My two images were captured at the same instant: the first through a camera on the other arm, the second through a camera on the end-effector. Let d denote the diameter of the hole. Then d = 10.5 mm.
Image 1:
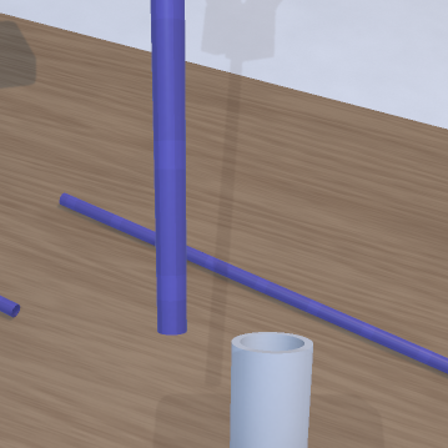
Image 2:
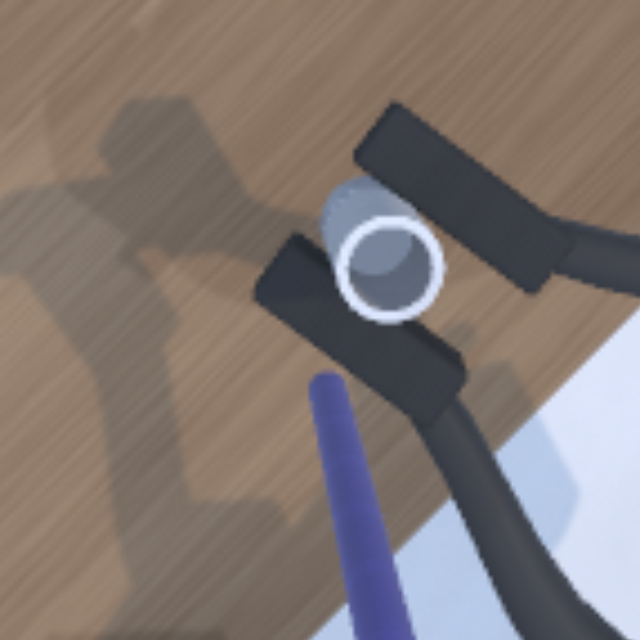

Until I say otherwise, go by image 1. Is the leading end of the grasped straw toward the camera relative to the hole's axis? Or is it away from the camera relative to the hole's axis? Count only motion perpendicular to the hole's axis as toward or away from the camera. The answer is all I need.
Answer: toward
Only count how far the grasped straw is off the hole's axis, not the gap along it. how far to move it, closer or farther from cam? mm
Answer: farther, 3 mm
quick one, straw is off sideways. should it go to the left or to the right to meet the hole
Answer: to the right
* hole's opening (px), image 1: [272, 342]
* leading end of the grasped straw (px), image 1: [172, 331]
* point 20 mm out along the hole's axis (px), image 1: [276, 217]
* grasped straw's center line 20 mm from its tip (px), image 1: [170, 202]
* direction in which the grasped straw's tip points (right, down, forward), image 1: [0.01, 0.96, 0.29]
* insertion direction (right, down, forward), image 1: [0.01, 0.96, 0.29]
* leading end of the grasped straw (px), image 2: [327, 389]
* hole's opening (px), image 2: [390, 269]
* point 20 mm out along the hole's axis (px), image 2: [403, 295]
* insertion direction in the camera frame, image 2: [0.07, -0.24, 0.97]
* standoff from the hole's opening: 3 mm
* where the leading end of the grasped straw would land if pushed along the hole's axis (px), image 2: [326, 385]
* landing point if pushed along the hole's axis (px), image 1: [172, 346]
